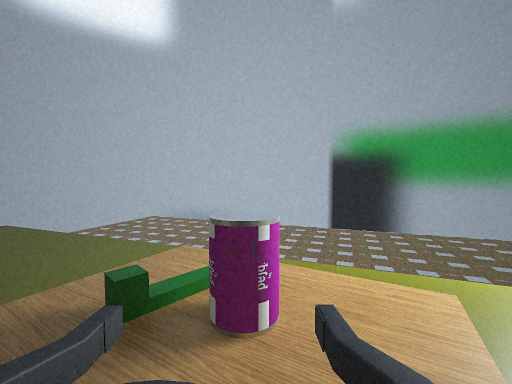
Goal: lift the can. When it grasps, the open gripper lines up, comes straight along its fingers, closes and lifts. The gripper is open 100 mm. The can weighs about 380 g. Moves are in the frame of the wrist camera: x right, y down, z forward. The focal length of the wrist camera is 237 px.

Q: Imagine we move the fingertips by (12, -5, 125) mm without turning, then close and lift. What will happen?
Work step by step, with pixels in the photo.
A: Open fingertips: (201, 250) and (296, 250)
Their height above the table: 74 mm
Way in: clear.
The fingers overlap it by 32 mm from their tips.
Width at the pads: 72 mm
Once gripped, the pads press on it about 10° from head-on.
Weight: about 380 g
Center of mass: (244, 265)
The pads can hold that.
Answer: It's held firmly, and lifts cleanly.
